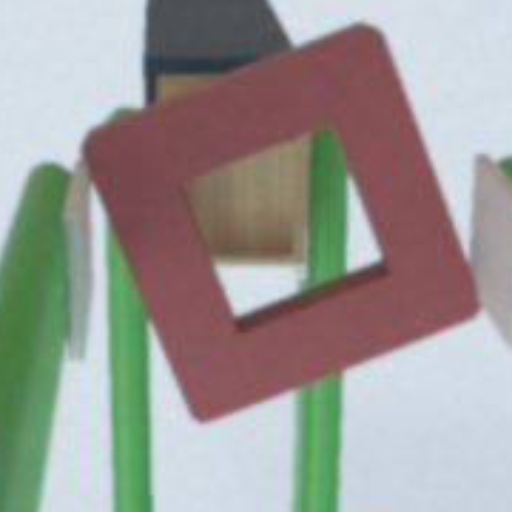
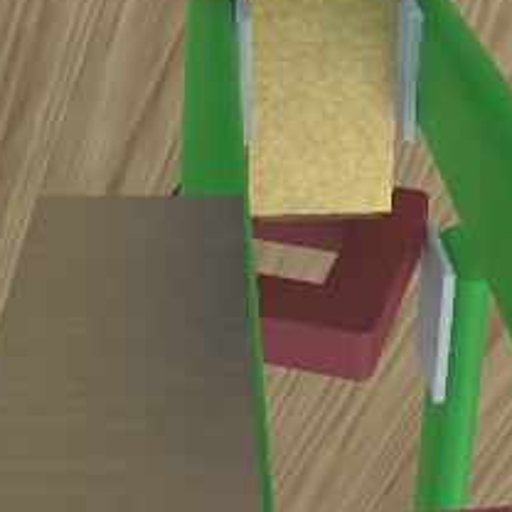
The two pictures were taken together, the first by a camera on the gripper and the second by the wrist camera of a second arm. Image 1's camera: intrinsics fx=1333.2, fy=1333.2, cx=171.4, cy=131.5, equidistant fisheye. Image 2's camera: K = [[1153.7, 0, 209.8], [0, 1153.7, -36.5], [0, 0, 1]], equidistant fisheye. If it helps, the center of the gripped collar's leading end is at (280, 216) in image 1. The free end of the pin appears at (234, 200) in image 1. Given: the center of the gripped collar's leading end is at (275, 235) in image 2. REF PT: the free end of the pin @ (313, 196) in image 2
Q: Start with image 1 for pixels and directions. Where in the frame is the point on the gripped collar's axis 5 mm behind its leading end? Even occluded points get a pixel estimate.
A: (283, 224)
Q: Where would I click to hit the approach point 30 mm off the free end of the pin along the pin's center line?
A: (248, 277)
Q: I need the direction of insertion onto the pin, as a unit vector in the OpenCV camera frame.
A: [-0.01, -0.24, 0.97]
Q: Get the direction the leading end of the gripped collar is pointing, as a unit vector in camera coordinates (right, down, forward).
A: [0.00, -0.14, 0.99]
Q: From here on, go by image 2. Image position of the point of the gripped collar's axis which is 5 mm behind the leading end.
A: (275, 262)
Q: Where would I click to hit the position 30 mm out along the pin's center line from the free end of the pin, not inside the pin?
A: (309, 362)
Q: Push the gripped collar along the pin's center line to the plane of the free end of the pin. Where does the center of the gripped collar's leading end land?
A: (275, 198)
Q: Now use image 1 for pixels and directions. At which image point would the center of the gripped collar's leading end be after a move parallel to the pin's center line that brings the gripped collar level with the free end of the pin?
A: (276, 202)
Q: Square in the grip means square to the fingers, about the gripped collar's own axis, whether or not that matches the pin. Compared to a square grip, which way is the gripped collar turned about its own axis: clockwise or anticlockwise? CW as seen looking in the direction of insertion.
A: Anticlockwise
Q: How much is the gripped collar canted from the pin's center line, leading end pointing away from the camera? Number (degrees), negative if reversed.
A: 6
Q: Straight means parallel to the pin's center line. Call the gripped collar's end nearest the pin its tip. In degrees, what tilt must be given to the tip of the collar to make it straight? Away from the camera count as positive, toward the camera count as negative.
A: -6°
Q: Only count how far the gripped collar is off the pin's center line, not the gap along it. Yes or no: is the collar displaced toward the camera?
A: No
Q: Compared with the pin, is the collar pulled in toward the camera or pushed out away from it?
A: Pushed out
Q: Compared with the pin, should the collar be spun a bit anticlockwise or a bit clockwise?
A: clockwise
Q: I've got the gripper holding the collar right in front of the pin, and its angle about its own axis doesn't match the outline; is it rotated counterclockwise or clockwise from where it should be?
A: It's rotated 21° counterclockwise from where it should be.
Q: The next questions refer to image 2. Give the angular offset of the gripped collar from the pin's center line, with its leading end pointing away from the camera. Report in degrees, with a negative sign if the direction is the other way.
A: -6
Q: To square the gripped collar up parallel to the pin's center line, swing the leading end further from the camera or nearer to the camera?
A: Further
